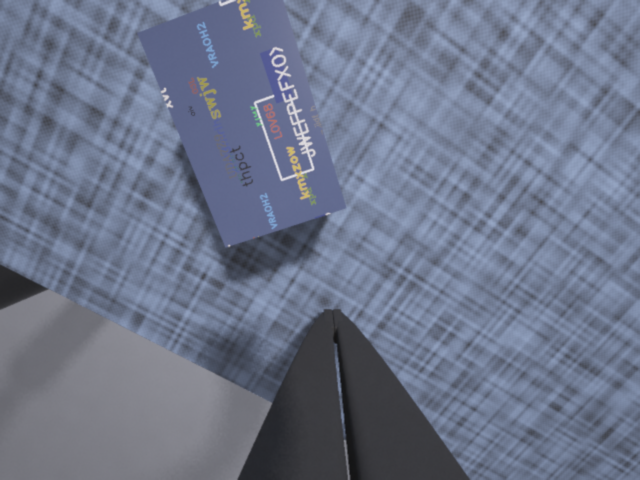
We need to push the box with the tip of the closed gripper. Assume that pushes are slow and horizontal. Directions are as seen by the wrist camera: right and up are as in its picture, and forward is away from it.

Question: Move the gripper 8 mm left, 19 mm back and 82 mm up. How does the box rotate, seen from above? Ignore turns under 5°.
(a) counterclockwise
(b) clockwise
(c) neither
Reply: a

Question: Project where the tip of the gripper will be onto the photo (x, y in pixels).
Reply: (319, 178)

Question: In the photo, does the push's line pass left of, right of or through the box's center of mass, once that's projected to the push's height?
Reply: Right of it
